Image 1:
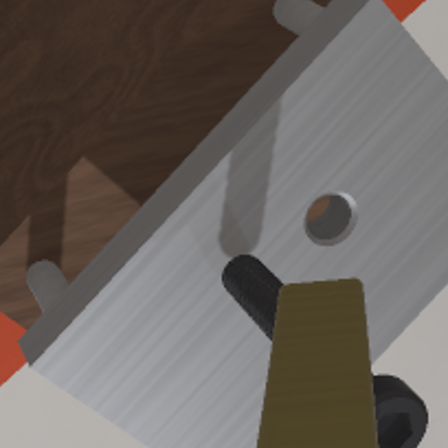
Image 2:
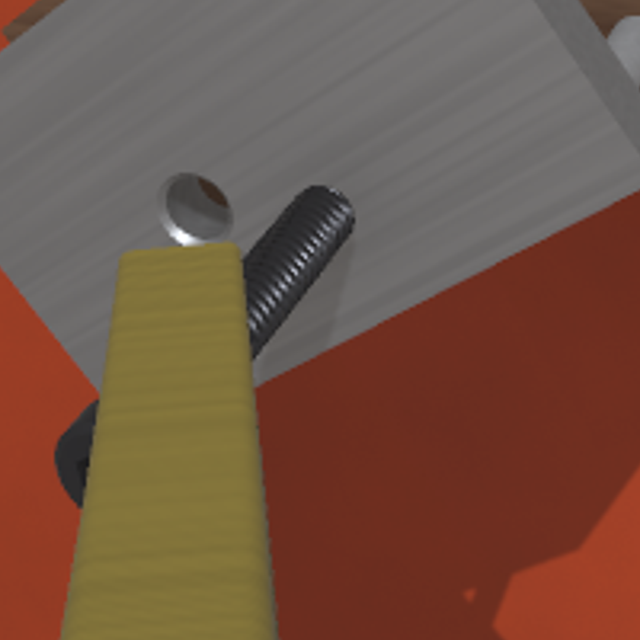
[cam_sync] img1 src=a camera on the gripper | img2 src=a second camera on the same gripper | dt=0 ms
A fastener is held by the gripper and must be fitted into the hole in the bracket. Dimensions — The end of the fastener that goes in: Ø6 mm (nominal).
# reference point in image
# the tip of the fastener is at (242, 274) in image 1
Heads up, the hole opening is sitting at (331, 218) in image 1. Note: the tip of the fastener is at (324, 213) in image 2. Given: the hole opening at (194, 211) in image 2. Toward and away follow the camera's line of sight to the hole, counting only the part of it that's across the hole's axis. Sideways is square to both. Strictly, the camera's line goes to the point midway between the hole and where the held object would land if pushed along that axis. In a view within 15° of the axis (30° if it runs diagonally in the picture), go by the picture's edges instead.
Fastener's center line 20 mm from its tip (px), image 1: (304, 340)
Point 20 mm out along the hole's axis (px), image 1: (401, 277)
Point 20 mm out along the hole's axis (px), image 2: (95, 315)
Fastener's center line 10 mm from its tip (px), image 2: (282, 266)
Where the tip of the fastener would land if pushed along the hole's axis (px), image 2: (334, 201)
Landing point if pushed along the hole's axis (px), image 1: (235, 266)
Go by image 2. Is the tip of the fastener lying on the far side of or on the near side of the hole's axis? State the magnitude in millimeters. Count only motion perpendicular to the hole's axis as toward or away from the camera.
Near side, 12 mm
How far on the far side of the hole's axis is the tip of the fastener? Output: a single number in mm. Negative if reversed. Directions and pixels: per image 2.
-12
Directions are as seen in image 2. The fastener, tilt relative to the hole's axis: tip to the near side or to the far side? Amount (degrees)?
0°
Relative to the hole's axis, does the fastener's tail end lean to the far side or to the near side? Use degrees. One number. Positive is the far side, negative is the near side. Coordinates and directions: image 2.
0
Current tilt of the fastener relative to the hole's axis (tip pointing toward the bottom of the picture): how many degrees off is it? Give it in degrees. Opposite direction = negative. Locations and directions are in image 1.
0
